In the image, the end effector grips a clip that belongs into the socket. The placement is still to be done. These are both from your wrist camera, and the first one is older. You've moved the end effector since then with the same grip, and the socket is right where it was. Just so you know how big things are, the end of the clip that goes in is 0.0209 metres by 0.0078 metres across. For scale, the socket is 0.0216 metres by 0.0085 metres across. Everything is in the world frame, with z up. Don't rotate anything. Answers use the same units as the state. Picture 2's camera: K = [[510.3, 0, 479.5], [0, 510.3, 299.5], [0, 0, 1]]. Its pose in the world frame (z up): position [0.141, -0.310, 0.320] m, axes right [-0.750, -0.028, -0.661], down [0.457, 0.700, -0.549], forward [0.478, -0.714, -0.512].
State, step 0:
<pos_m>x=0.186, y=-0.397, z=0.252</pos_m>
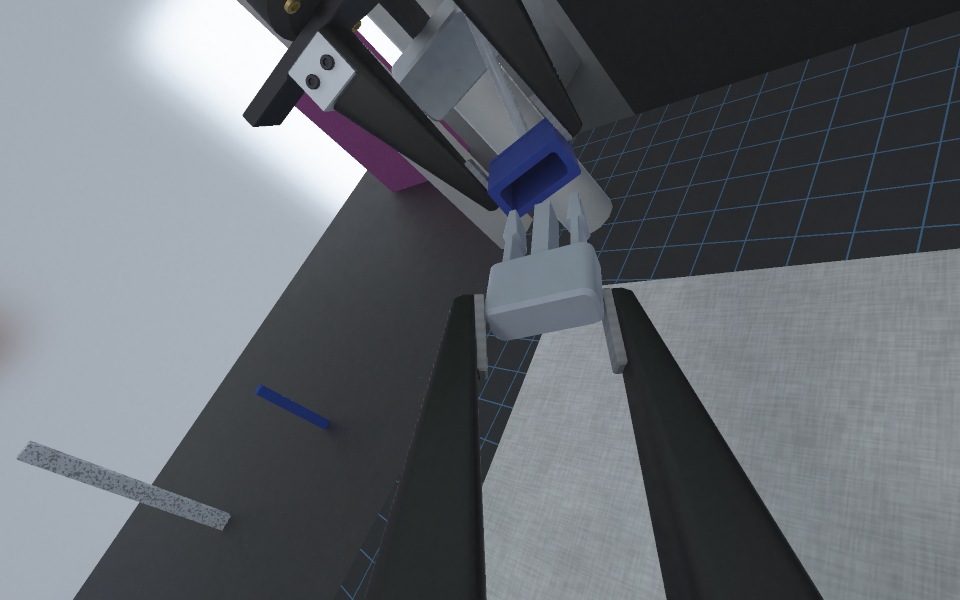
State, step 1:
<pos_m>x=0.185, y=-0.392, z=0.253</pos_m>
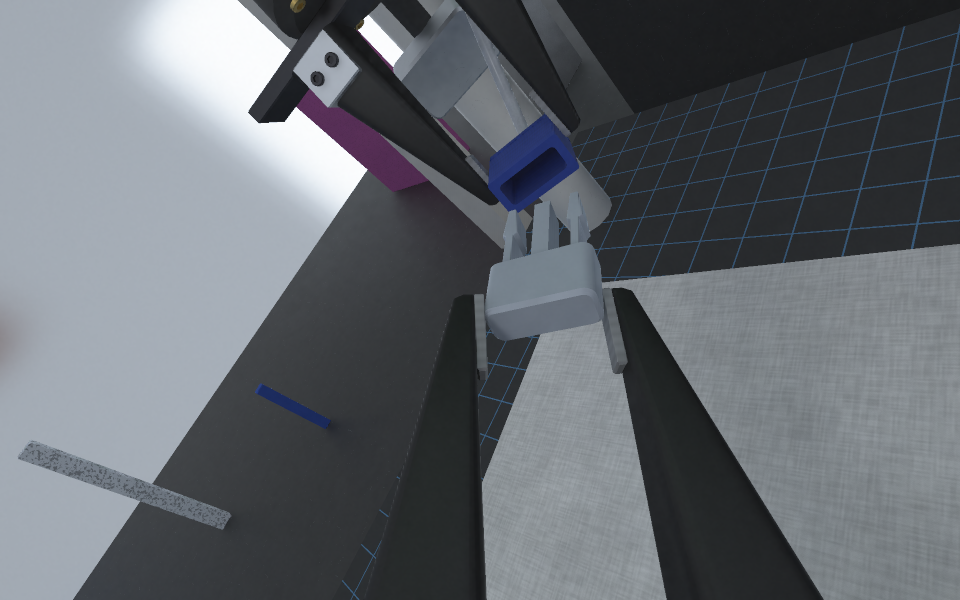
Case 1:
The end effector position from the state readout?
x=0.185, y=-0.392, z=0.253
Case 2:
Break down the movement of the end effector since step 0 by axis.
x=-0.001, y=0.005, z=0.001
